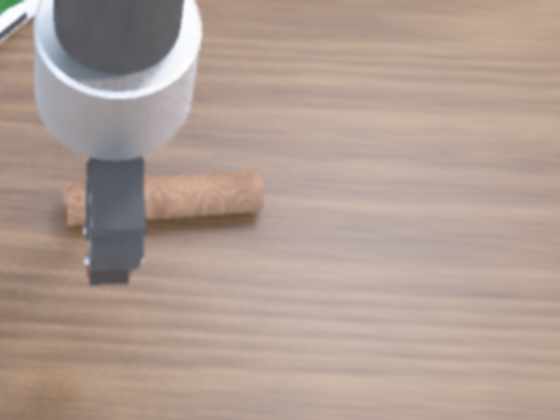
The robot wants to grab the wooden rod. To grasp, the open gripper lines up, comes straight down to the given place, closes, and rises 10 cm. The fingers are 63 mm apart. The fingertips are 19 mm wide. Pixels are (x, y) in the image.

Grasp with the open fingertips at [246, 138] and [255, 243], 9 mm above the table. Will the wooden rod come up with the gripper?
Yes
